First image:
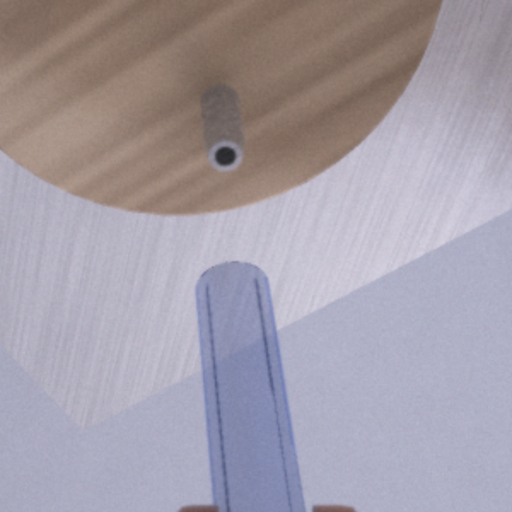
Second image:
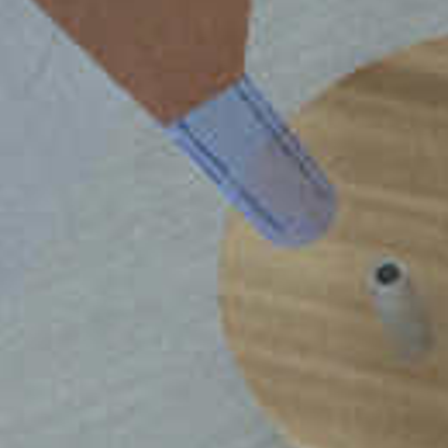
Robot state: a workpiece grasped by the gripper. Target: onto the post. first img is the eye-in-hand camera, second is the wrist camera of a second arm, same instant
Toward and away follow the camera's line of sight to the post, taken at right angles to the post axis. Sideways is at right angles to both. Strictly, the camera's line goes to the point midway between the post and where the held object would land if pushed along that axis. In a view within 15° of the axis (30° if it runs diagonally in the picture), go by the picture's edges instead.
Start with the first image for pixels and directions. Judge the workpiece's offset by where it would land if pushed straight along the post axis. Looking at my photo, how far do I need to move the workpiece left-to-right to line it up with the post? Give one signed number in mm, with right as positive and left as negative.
+1 mm
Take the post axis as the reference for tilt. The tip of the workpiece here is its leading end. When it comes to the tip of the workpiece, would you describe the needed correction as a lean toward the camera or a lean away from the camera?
Away
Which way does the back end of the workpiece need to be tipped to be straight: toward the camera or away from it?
The back end needs to be tipped toward the camera.
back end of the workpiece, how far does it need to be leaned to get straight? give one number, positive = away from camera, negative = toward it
-10°
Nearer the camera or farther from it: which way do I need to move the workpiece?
Nearer the camera.
